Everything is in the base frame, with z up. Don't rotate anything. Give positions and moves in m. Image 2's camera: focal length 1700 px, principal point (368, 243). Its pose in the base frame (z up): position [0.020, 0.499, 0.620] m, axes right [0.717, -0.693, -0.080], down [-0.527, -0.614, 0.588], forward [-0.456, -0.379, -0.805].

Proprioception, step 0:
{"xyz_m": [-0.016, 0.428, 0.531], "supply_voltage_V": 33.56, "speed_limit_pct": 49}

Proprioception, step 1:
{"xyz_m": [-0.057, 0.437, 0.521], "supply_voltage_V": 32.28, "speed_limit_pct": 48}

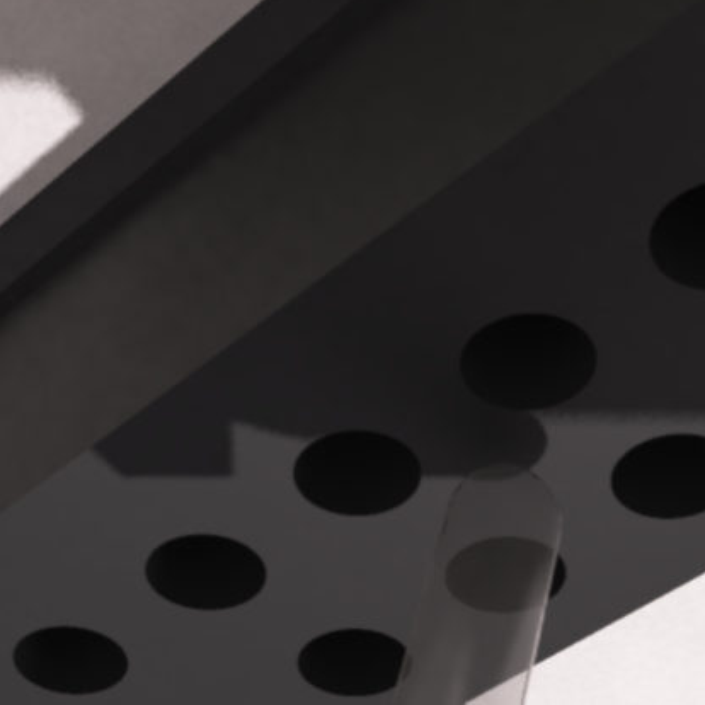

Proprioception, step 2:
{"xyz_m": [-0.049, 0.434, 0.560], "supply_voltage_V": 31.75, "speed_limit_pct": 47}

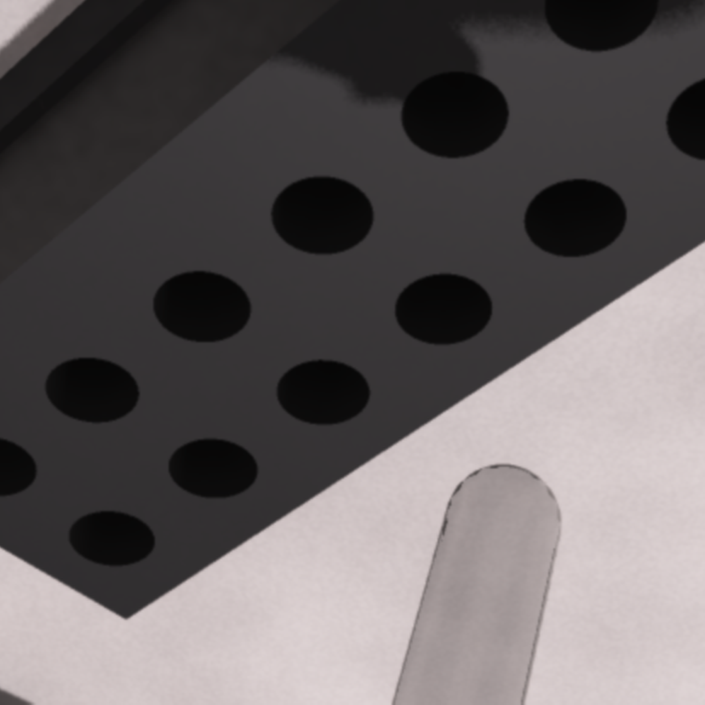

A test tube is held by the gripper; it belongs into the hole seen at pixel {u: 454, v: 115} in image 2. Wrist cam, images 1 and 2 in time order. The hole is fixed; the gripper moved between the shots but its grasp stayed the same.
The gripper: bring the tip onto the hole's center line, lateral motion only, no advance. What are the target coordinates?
[-0.049, 0.438, 0.560]
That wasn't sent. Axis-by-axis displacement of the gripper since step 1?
[0.008, -0.003, 0.039]
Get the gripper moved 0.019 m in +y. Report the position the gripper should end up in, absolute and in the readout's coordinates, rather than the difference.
[-0.049, 0.453, 0.560]
